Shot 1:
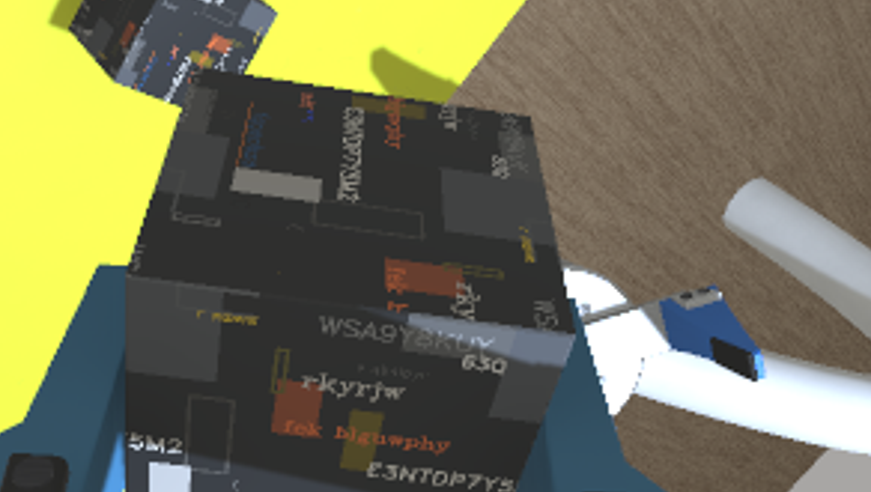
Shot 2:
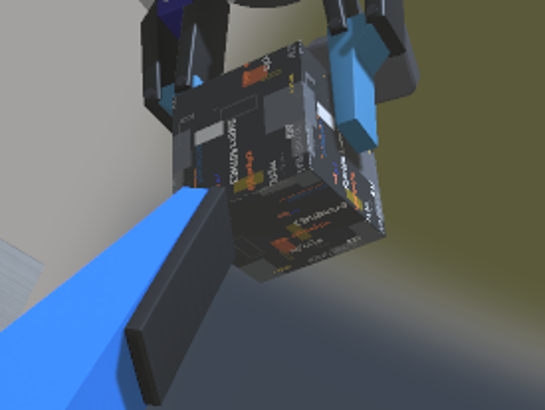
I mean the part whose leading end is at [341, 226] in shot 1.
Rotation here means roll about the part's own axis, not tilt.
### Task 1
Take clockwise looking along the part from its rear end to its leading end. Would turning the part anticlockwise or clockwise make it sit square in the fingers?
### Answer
Anticlockwise
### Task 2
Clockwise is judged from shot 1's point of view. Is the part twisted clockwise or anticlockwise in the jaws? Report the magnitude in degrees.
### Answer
Clockwise, 4.5°
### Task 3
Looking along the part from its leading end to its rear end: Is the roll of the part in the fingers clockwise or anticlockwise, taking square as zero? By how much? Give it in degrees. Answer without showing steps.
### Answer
Anticlockwise, 4.5°
